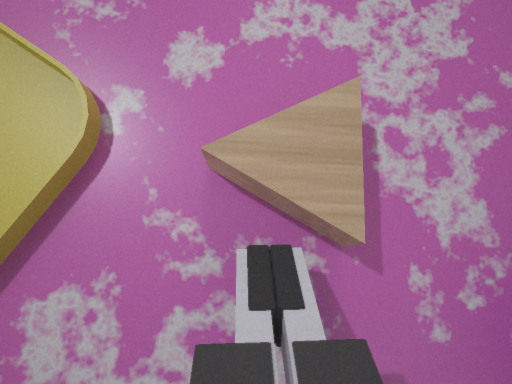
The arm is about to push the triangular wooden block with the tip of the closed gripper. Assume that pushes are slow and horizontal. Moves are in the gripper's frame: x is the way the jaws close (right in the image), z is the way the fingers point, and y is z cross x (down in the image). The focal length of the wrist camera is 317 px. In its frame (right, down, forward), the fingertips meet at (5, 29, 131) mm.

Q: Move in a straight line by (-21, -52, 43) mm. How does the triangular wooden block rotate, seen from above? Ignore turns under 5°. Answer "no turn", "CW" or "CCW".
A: CW

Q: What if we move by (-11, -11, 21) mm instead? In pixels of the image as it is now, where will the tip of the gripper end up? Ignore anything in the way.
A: (241, 214)

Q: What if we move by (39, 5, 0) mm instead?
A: (360, 270)
